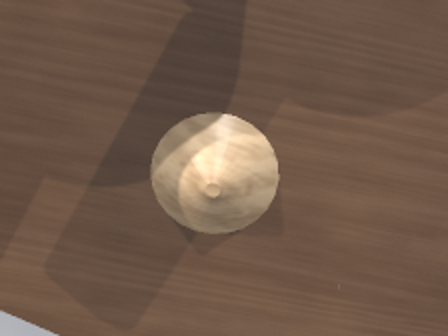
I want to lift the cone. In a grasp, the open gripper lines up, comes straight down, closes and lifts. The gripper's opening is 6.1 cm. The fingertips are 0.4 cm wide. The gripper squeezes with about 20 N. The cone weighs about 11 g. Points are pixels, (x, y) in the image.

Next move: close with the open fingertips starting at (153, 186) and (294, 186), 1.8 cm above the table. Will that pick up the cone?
No
